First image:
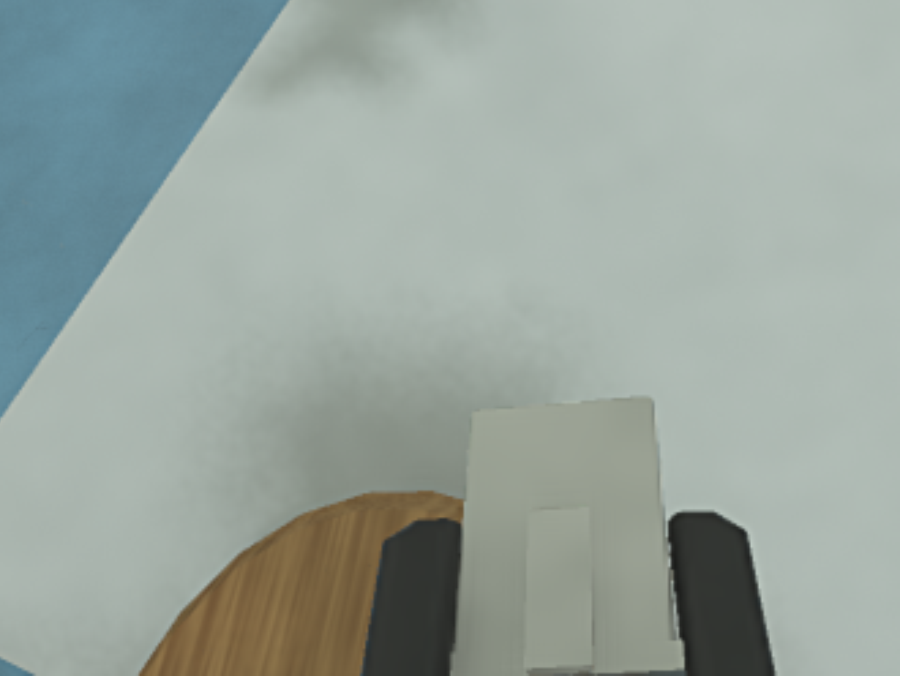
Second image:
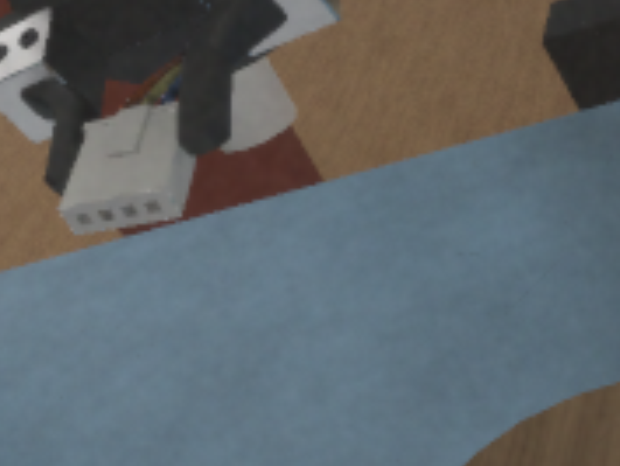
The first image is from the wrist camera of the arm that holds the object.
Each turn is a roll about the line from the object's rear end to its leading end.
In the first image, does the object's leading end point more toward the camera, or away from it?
Away
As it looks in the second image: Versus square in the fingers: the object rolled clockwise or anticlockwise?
Clockwise
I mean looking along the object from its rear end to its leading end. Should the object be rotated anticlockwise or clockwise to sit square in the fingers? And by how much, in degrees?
8 degrees clockwise
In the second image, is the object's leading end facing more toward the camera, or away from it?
Toward
